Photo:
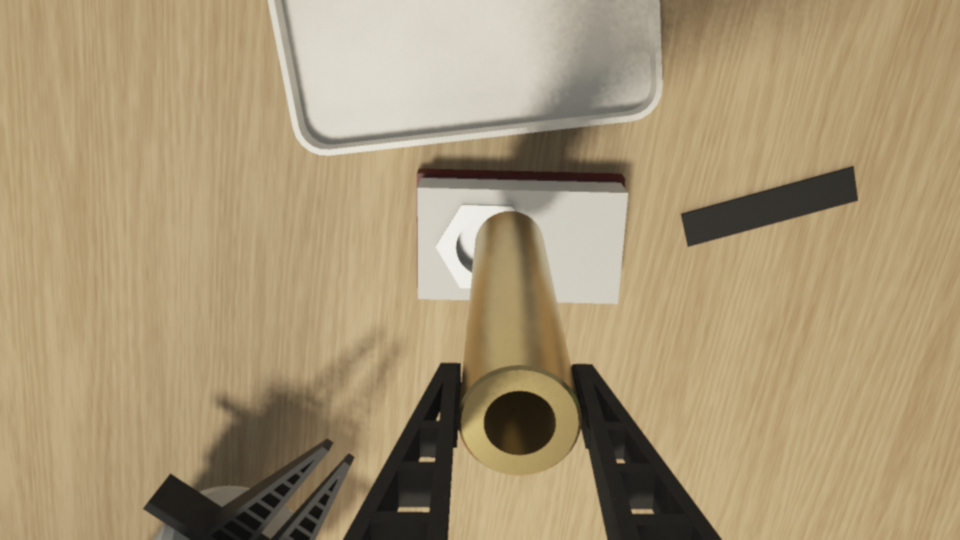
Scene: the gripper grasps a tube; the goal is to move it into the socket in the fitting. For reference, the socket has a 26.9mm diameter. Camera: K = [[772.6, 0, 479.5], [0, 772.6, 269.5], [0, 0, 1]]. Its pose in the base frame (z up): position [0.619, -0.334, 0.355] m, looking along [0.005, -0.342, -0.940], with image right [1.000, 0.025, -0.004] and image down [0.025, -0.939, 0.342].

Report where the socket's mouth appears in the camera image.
(485, 247)

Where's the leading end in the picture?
(509, 244)

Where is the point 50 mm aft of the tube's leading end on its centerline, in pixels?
(511, 287)

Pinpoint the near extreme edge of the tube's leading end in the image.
(507, 210)

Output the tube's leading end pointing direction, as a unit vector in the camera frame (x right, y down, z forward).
[0.02, -0.31, 0.95]

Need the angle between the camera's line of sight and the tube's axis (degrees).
16 degrees

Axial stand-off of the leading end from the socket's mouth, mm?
43.0 mm

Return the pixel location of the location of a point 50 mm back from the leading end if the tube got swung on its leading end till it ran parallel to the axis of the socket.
(514, 292)

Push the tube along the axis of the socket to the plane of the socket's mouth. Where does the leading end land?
(506, 213)

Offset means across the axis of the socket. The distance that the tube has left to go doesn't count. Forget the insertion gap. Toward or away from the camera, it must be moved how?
Away from the camera

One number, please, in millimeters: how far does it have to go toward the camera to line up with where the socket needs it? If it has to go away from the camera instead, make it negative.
-15.1 mm

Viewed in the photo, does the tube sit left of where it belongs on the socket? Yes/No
No

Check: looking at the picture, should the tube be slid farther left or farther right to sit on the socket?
Farther left

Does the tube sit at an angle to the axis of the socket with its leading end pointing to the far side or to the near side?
far side

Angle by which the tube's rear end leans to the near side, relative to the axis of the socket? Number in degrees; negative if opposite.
2

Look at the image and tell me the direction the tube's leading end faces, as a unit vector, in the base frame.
[0.02, -0.04, -1.00]

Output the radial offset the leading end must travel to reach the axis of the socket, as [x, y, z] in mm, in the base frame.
[-8.4, -15.9, 0.0]

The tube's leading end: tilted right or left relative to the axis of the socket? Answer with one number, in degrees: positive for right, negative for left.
1
